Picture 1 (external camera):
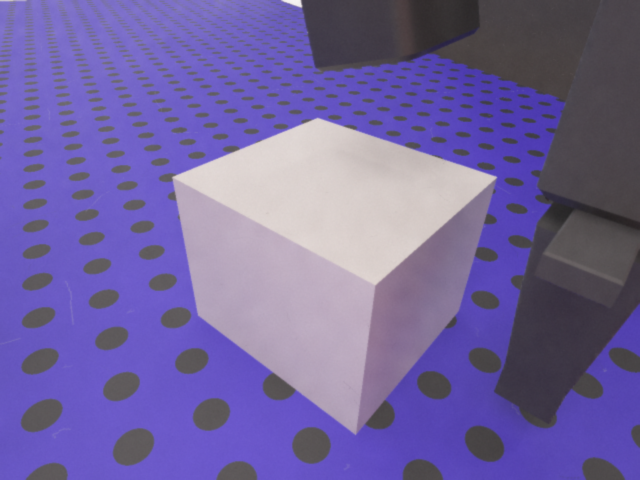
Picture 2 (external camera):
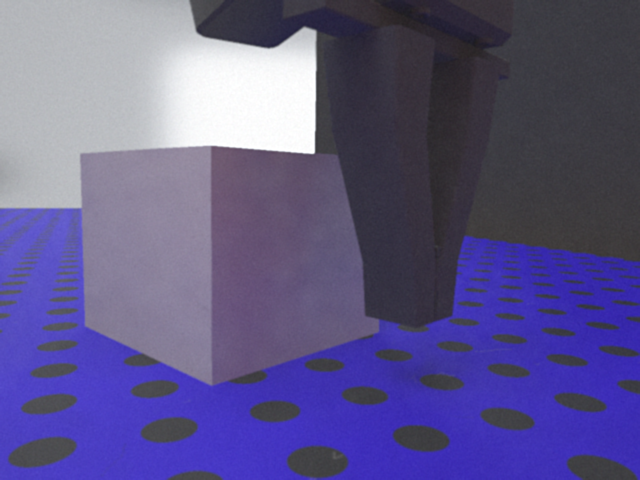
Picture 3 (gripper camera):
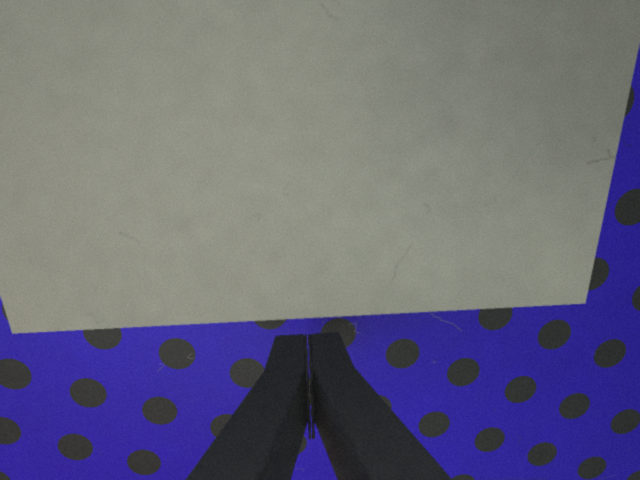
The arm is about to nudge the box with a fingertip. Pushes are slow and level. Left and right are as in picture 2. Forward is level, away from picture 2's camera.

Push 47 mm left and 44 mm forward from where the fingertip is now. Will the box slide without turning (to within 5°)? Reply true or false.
true
